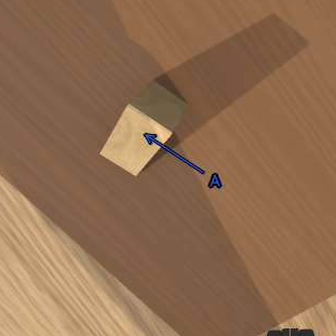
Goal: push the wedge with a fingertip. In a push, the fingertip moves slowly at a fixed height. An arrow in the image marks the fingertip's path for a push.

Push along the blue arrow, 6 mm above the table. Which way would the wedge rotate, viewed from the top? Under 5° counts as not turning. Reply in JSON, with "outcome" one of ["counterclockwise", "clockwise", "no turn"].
{"outcome": "clockwise"}
